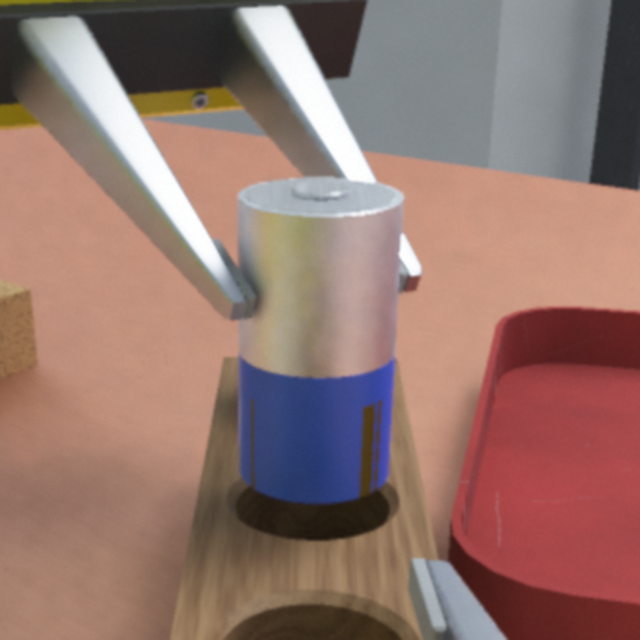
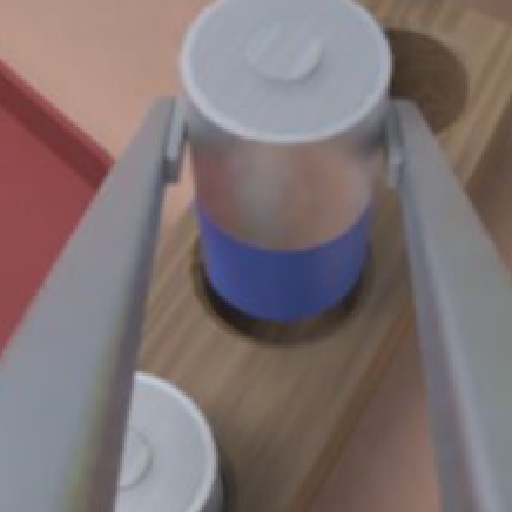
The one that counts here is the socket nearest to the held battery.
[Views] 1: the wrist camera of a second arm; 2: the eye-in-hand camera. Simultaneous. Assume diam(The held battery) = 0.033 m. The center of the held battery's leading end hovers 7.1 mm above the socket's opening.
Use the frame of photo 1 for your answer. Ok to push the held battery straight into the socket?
Yes. It's lined up and straight, so slide it straight in.
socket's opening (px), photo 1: (312, 498)
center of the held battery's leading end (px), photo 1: (313, 469)
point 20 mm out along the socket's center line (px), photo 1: (314, 416)
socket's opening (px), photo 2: (282, 264)
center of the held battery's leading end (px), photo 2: (283, 248)
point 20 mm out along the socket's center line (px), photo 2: (283, 216)
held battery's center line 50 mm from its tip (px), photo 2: (284, 98)
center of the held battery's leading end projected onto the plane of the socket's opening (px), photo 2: (282, 264)
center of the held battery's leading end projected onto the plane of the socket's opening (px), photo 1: (313, 498)
